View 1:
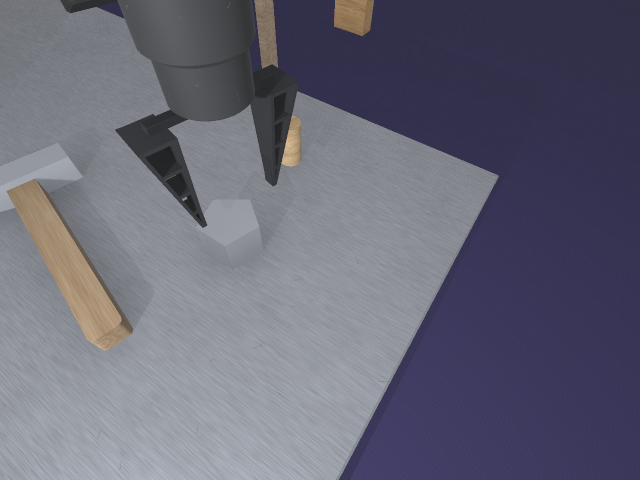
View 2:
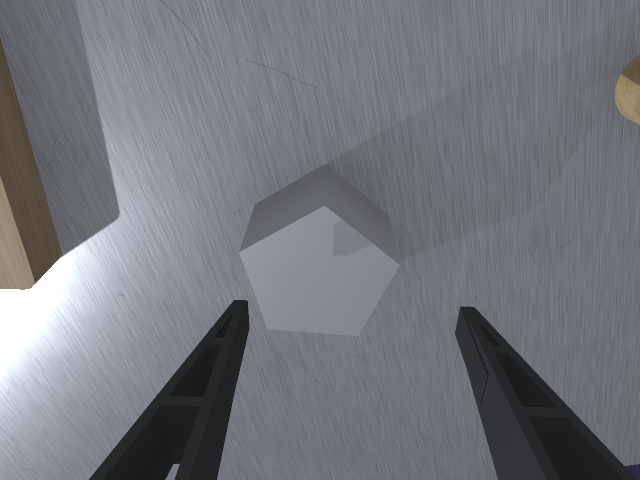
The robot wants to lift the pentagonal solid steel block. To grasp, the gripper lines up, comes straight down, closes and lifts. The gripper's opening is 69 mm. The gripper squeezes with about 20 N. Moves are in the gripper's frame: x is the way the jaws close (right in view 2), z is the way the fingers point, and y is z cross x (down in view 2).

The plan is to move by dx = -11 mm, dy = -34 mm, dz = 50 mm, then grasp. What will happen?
It slips out as the fingers close.

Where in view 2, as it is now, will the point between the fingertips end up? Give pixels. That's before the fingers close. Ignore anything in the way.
(324, 166)

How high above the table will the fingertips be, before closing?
8 mm
